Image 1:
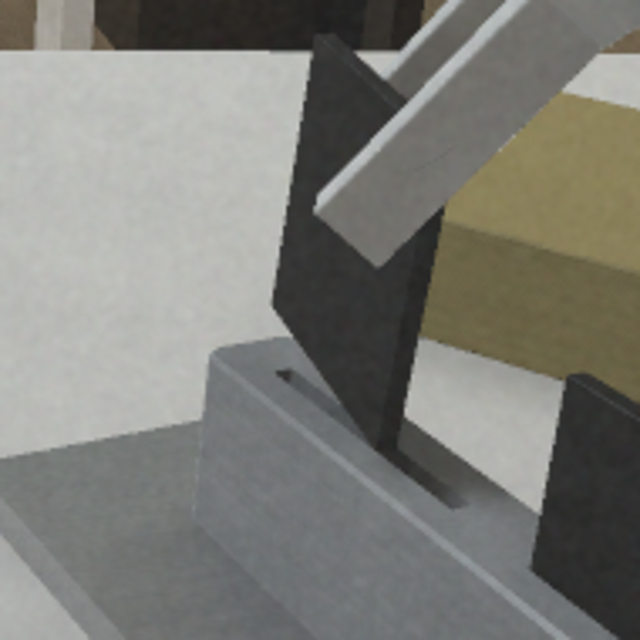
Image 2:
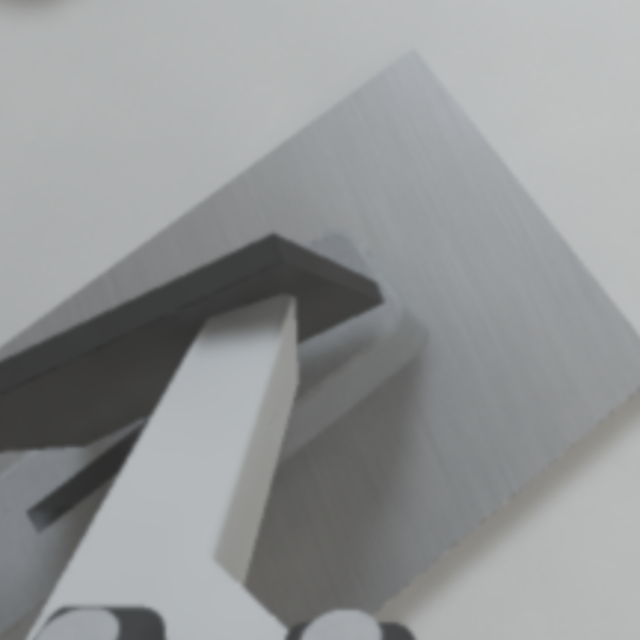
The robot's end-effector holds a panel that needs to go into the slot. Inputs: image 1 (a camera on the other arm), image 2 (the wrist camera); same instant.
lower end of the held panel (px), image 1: (328, 374)
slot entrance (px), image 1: (365, 434)
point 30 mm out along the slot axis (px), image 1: (395, 226)
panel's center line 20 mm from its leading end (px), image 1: (352, 243)
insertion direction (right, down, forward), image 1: [-0.07, 0.93, 0.37]
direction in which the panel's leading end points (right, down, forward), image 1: [-0.10, 0.91, 0.41]
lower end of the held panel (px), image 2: (234, 363)
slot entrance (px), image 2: (173, 414)
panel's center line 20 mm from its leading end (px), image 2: (170, 356)
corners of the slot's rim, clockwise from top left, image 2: (25, 511), (300, 302), (314, 322), (37, 535)
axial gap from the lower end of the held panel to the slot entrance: 4 mm
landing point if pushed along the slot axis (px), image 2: (243, 365)
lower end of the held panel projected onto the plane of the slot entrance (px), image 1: (325, 400)
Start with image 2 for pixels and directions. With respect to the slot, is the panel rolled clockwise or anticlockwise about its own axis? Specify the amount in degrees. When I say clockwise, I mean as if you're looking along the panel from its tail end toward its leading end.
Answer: 13° clockwise
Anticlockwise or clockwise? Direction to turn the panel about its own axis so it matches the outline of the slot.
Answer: anticlockwise
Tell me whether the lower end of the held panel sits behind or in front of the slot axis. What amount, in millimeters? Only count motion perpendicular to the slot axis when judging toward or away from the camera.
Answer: 7 mm in front
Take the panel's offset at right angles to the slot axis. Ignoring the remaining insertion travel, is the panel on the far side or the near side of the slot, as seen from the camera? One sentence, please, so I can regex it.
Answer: It is on the near side.
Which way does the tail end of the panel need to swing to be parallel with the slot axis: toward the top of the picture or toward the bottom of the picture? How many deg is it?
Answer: 3° up
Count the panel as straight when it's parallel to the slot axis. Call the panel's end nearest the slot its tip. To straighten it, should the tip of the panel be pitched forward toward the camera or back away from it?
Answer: The tip should be pitched back away from the camera.
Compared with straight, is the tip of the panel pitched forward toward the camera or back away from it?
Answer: The tip is pitched forward toward the camera.
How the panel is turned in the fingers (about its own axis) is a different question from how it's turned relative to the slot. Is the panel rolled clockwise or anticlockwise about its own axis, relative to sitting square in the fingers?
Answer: anticlockwise
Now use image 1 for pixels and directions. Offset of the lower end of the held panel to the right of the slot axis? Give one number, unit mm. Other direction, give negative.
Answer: -6
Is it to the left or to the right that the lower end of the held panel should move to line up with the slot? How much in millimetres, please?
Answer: 6 mm right
